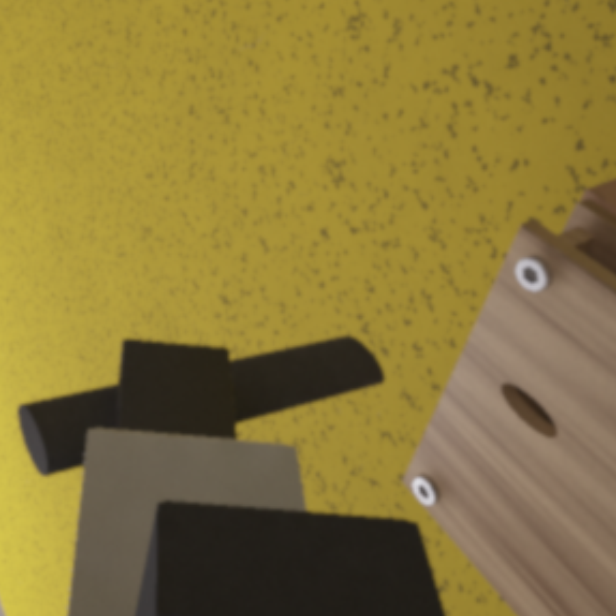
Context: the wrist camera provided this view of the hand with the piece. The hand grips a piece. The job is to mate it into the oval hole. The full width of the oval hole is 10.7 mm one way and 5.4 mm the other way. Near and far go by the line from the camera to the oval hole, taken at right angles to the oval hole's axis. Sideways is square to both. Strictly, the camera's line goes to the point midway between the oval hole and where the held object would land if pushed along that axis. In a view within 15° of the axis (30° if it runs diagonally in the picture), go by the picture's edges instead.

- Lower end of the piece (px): (363, 359)
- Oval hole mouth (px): (528, 409)
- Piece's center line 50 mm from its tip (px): (90, 425)
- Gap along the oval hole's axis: 23 mm
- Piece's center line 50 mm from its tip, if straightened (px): (80, 484)
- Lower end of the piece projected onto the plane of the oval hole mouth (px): (456, 317)
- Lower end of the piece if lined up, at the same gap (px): (433, 464)

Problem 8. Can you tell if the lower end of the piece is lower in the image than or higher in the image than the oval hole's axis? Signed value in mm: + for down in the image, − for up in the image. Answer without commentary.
-17

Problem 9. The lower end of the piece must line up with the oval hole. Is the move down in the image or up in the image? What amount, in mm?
Down, 17 mm

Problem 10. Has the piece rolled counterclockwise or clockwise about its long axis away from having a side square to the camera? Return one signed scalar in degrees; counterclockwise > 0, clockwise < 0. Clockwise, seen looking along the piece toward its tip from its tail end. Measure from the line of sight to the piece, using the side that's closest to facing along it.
36

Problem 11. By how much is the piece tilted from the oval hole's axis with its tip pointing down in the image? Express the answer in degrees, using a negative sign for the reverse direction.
6

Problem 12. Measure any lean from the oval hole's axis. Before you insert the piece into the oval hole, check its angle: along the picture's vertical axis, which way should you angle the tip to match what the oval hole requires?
Up

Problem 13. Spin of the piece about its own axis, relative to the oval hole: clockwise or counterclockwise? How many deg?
0°

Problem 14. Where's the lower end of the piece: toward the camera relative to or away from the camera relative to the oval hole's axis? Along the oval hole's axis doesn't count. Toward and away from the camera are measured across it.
Away

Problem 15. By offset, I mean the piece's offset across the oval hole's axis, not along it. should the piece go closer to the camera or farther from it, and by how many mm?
closer to the camera, 3 mm

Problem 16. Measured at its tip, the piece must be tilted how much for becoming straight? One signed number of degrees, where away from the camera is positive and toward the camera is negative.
-10°

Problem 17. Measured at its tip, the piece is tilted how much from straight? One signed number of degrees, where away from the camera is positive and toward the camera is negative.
+10°
